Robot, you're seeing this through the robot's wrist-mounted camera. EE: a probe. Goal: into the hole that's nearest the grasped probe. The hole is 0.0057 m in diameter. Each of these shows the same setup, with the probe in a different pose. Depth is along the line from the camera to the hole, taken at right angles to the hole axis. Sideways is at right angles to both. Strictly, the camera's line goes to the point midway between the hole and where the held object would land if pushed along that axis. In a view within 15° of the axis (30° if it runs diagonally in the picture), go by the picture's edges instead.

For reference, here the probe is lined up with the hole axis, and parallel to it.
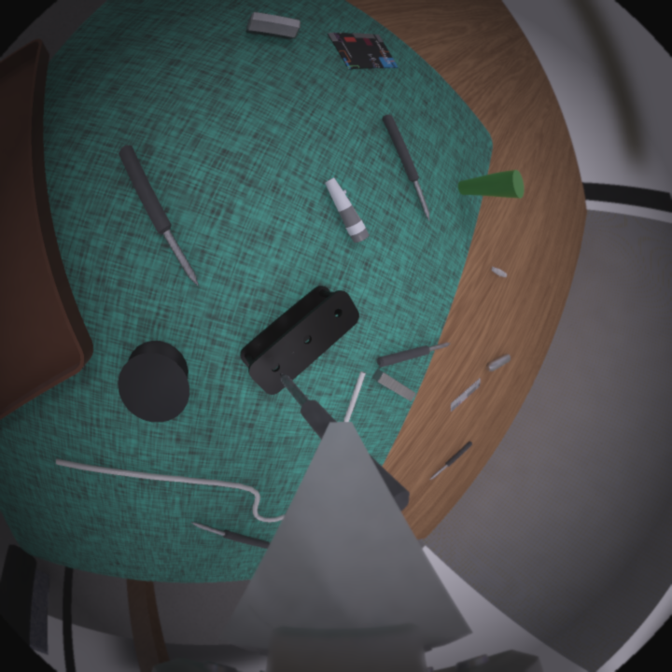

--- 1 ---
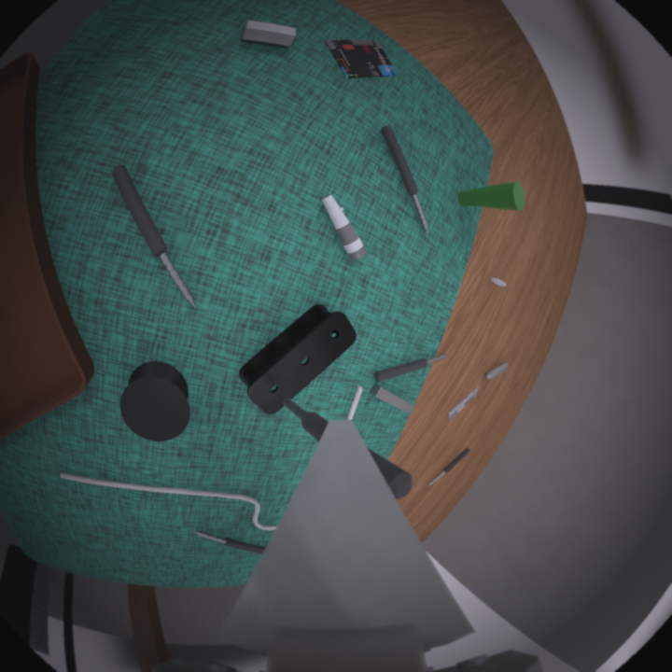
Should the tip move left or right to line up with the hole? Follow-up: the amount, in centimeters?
0.11 cm left
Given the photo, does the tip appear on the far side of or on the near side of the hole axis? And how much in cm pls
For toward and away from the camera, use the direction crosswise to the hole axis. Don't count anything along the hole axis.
0.30 cm to the far side
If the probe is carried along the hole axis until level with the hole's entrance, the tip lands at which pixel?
(277, 391)

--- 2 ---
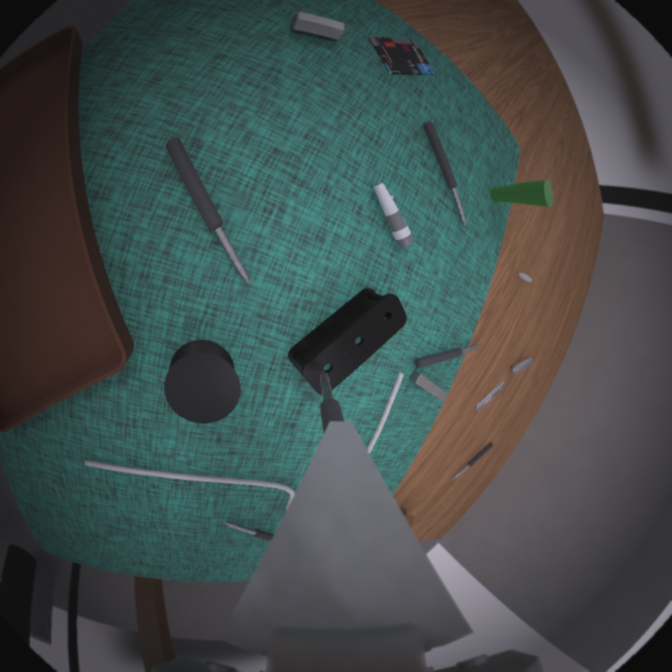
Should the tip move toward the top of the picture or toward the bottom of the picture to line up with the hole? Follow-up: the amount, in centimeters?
0.36 cm up
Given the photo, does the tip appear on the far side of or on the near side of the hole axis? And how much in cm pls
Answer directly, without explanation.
0.27 cm to the near side
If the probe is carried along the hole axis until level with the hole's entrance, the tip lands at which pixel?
(321, 370)

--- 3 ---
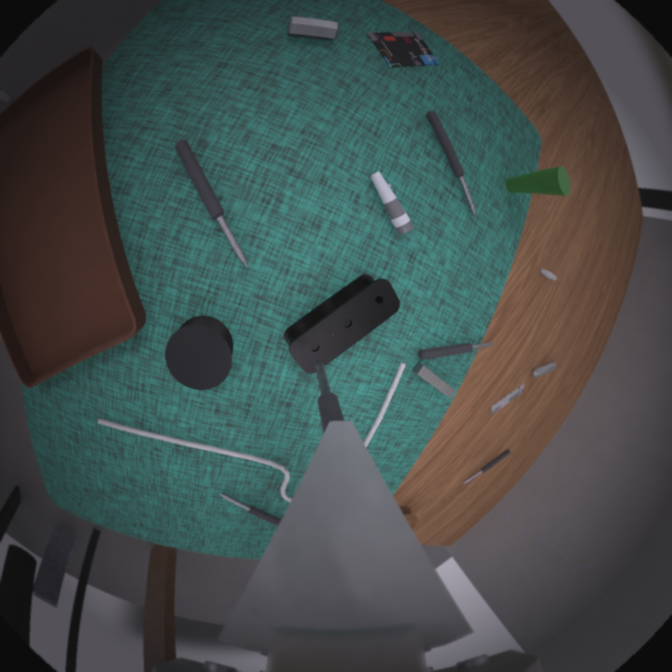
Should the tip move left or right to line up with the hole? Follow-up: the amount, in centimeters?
0.18 cm right
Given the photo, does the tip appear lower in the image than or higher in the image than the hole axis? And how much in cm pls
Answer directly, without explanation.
0.22 cm lower
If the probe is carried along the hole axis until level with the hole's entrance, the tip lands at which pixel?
(312, 351)

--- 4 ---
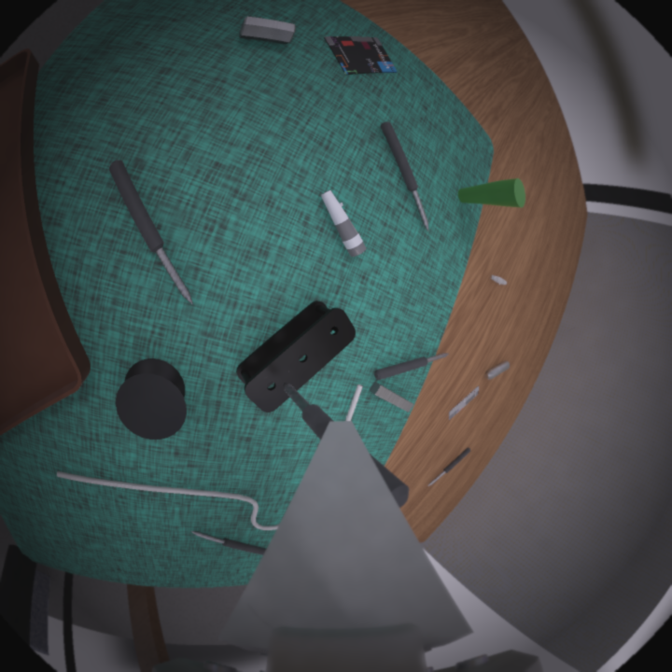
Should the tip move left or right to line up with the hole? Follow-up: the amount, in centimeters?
0.68 cm left
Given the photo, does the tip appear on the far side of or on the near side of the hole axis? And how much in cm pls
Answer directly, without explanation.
0.09 cm to the near side
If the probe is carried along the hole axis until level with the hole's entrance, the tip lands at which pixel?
(279, 378)

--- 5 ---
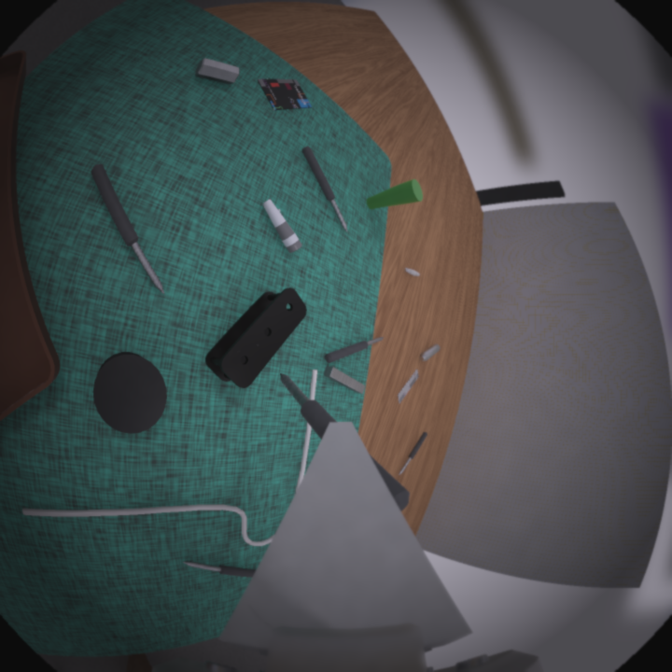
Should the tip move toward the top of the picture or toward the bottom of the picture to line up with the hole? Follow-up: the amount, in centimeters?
0.34 cm up
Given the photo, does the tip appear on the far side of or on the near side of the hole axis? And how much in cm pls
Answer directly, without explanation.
0.78 cm to the far side
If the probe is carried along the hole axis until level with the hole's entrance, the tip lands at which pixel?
(253, 367)

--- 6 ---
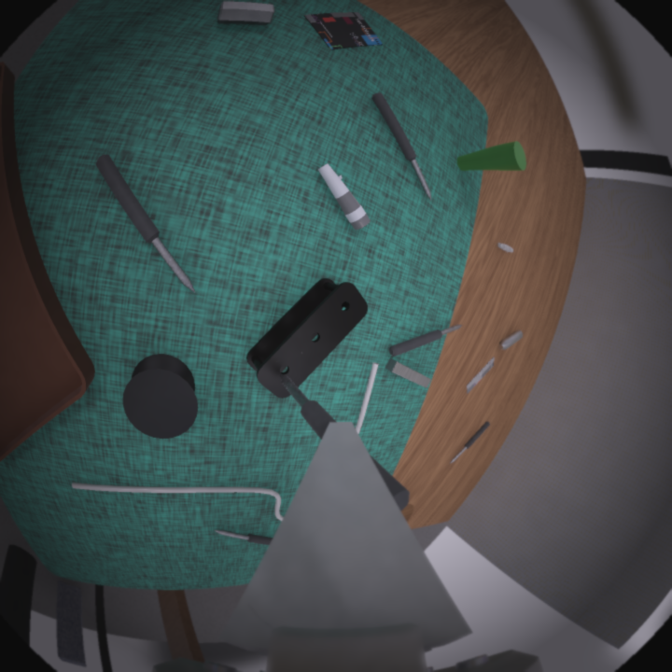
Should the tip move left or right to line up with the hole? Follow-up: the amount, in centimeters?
0.33 cm right
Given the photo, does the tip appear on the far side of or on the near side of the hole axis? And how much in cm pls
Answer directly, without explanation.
0.08 cm to the far side
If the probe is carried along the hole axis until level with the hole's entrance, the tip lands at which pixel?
(280, 374)

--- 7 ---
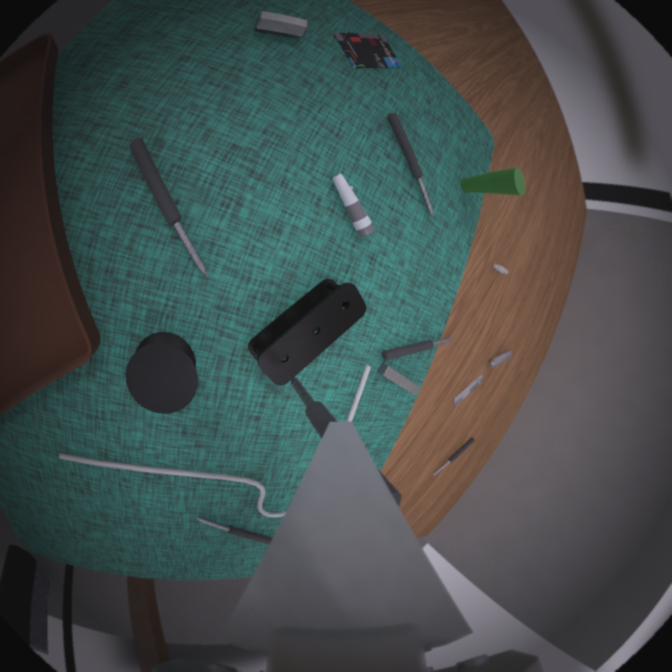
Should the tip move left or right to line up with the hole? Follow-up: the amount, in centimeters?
0.01 cm left
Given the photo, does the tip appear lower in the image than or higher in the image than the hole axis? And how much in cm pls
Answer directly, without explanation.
0.78 cm lower
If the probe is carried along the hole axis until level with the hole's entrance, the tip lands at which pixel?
(285, 369)
